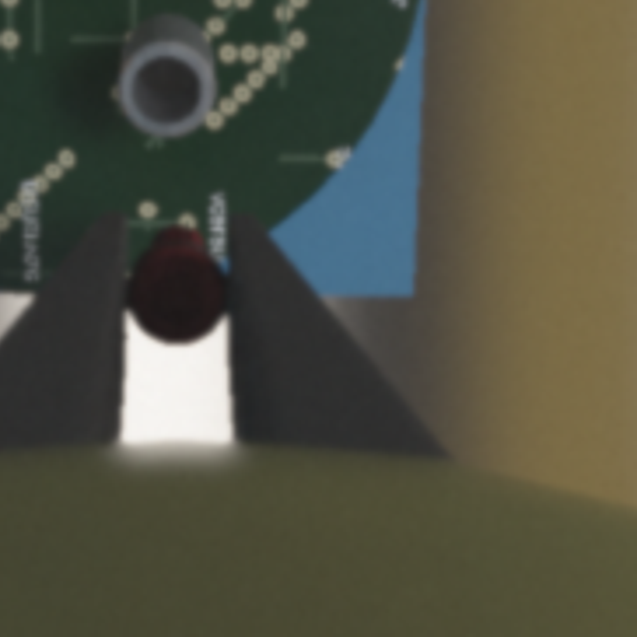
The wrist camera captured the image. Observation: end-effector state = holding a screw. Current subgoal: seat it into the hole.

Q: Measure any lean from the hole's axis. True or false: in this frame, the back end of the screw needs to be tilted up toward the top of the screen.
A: False
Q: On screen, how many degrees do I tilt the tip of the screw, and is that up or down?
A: 8°, up
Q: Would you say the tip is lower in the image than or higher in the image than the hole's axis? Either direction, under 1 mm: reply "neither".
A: Lower
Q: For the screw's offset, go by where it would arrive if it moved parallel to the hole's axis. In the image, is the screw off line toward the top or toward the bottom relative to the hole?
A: Toward the bottom
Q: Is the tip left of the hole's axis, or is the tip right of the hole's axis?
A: Right
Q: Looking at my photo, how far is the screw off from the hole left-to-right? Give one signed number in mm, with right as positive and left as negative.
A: +1.0 mm
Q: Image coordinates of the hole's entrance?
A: (166, 90)
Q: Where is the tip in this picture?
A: (177, 251)
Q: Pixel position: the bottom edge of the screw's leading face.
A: (177, 278)
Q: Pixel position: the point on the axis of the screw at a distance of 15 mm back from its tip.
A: (177, 275)
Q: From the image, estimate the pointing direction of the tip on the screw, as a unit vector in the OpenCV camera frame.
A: [-0.01, -0.15, 0.99]
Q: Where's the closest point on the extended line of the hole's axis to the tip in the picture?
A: (166, 95)
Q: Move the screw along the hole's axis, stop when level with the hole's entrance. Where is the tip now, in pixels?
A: (177, 244)
